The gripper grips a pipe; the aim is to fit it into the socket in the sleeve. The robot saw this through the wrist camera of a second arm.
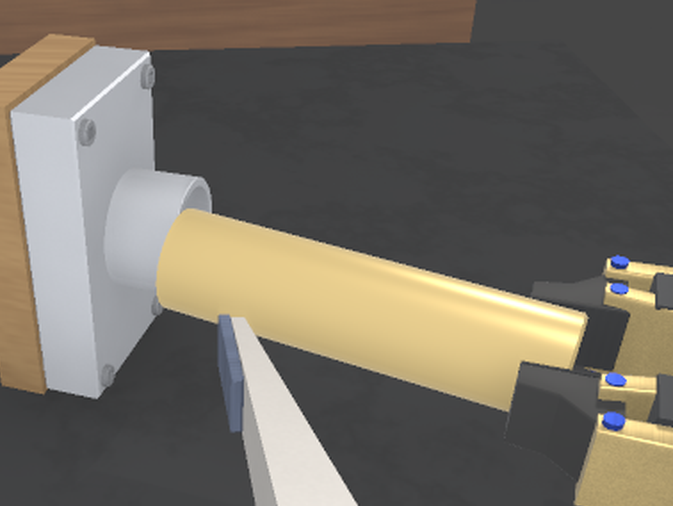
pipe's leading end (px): (179, 258)
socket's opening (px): (193, 237)
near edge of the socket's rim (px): (177, 234)
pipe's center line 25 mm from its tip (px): (260, 281)
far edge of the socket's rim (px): (207, 240)
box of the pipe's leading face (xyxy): [156, 208, 201, 307]
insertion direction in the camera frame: [-0.94, -0.20, 0.26]
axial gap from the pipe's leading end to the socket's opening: 1.8 mm
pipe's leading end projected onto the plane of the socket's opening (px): (173, 257)
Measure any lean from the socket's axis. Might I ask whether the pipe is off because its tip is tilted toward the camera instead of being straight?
No
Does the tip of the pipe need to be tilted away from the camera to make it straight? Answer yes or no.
no
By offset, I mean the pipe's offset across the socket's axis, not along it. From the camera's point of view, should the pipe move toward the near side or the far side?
Toward the far side.
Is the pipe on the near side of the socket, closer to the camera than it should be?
Yes
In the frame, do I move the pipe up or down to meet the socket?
up
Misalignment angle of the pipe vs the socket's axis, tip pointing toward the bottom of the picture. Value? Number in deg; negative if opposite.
-6
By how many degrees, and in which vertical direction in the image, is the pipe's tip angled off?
6° up
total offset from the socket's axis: 16.9 mm
